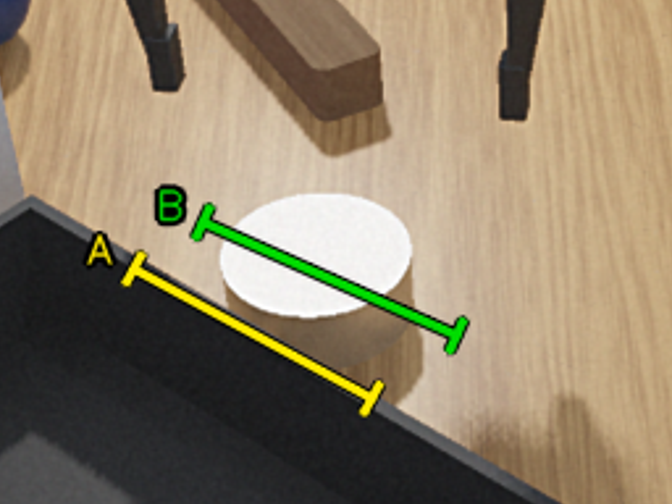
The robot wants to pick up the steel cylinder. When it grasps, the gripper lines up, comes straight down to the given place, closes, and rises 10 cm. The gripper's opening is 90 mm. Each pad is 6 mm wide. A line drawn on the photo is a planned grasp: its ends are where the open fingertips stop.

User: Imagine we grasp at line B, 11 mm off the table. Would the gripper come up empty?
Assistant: No
